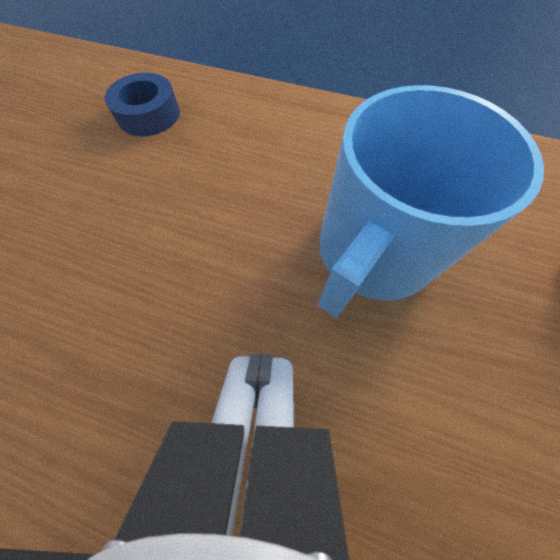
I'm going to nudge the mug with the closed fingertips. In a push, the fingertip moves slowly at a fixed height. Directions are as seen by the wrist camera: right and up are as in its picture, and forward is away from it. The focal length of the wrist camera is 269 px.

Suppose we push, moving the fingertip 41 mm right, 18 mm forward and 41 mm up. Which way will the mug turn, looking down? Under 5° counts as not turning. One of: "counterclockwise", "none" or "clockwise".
none

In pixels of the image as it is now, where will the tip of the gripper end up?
[340, 278]
